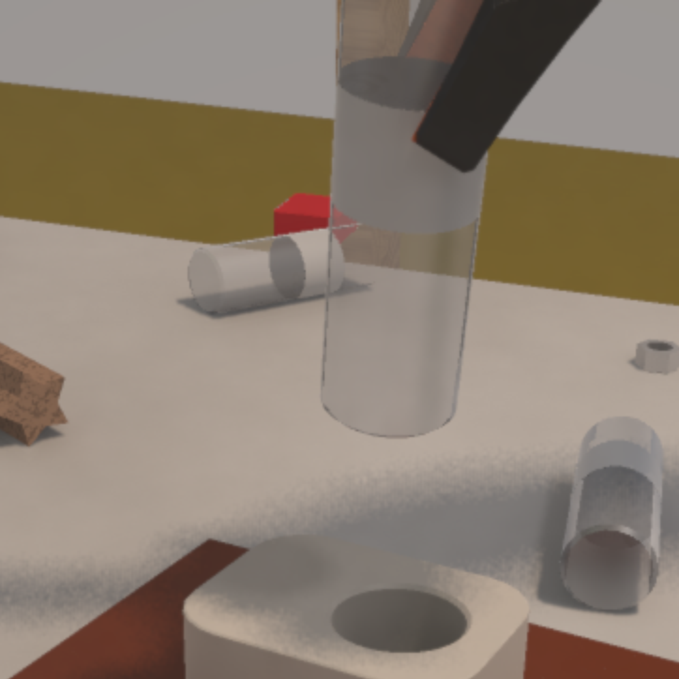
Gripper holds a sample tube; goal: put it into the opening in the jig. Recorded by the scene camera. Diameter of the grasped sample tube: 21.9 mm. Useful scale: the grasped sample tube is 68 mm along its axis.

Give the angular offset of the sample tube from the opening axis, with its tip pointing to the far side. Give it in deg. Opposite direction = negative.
9

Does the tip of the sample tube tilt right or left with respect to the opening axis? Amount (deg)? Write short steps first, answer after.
Tip at [388, 405]
50 mm back along its center line: [415, 89]
If it were straight, that would be at [400, 74]
The difference has a component of 15.5 px right
At about 7.09 px/mm, that's 15.5 / 7.09 = 2.2 mm
Its tail end leans asin(2.2 / 50) = 3° that way, so its tip points left
Answer: Left, 3°

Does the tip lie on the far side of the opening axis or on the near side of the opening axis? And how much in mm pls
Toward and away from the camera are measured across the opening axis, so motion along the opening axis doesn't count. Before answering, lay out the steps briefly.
Tip at [388, 405], opening at [399, 616]
Gap along the axis ≈ 36.0 mm
Pushed straight in, it lands at [380, 603]
Its miss has a component of 12.3 px to the far side
Scale that way ≈ 2.78 px/mm
Offset = 12.3 / 2.78 = 4.4 mm
Answer: Far side, 4.4 mm
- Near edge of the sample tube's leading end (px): [386, 437]
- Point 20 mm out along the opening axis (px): [404, 509]
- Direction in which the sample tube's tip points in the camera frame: [-0.10, 0.76, 0.64]
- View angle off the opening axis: 61°
